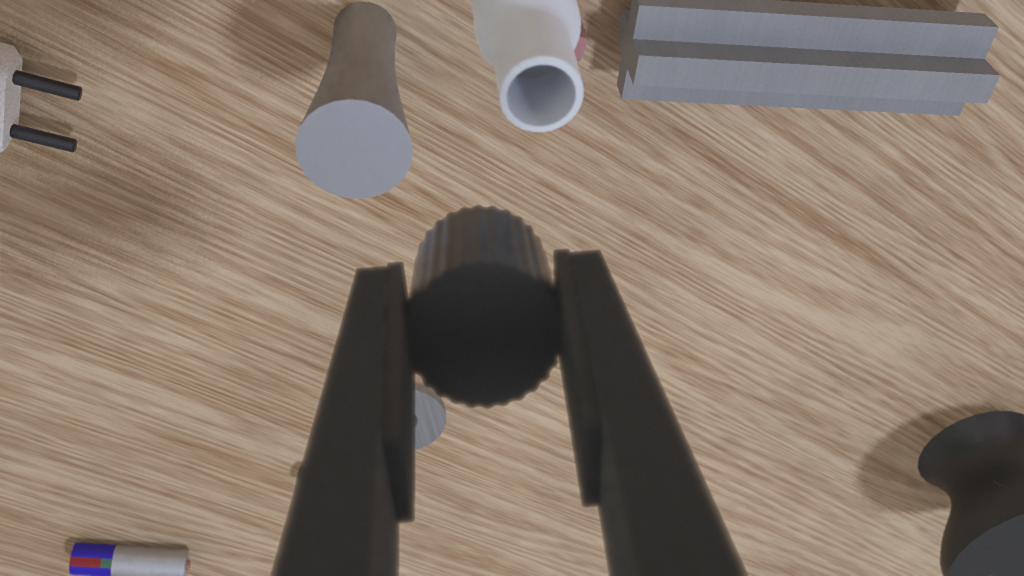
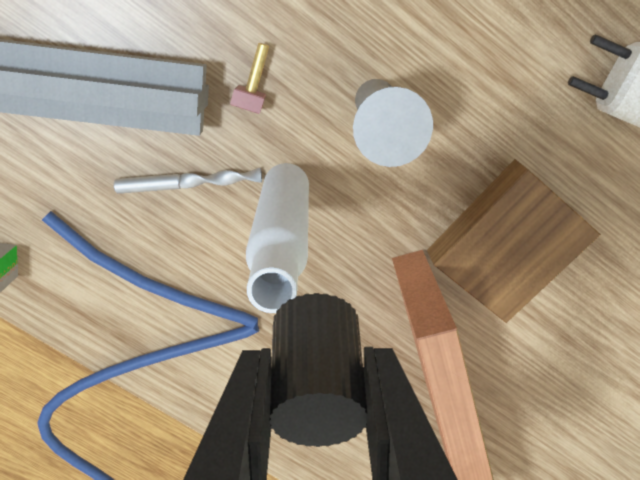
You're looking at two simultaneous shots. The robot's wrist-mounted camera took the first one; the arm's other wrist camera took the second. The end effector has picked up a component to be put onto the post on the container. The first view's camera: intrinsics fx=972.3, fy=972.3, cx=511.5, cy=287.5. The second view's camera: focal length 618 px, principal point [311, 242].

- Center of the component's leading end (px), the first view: [481, 269]
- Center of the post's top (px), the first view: [541, 96]
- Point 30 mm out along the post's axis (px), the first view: [559, 188]
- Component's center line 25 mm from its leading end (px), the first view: [483, 327]
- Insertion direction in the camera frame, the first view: [-0.07, -0.65, 0.76]
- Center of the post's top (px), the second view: [271, 291]
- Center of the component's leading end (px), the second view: [315, 322]
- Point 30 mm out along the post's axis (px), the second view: [265, 340]
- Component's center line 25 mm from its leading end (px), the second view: [318, 408]
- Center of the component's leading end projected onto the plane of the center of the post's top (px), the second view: [315, 262]
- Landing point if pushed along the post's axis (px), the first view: [471, 145]
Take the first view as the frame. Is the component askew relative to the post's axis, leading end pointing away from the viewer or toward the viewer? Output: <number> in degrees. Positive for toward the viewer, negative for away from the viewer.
-21
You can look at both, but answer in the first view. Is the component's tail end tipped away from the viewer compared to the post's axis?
No
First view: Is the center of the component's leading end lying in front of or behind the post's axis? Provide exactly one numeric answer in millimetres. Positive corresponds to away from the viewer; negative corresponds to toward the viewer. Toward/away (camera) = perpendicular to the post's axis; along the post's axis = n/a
+8.5
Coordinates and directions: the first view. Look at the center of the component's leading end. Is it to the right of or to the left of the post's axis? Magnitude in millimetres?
Left, 14.4 mm
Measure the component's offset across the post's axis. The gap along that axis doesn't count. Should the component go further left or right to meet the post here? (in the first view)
right
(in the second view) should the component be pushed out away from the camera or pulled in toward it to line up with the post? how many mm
pushed out away from the camera, 10.7 mm
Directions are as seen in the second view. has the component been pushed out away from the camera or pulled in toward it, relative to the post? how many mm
pulled in toward the camera, 10.7 mm
